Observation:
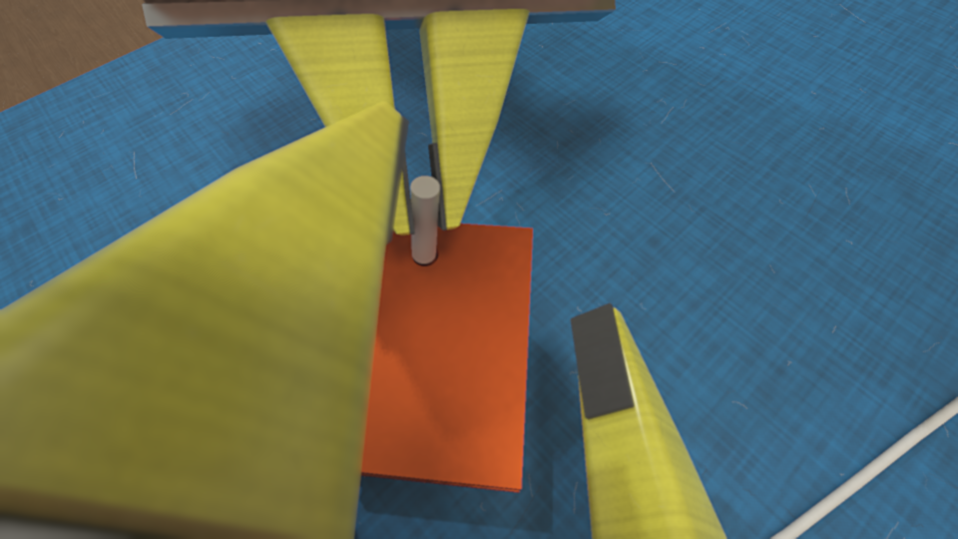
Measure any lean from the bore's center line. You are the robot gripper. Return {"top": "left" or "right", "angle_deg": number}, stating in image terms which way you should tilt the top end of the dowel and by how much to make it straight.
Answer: {"top": "left", "angle_deg": 8}
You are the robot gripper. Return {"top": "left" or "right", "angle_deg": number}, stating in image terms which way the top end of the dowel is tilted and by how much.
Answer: {"top": "right", "angle_deg": 8}
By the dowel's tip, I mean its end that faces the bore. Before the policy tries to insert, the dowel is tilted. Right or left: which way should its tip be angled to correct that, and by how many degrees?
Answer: Right, 8 degrees
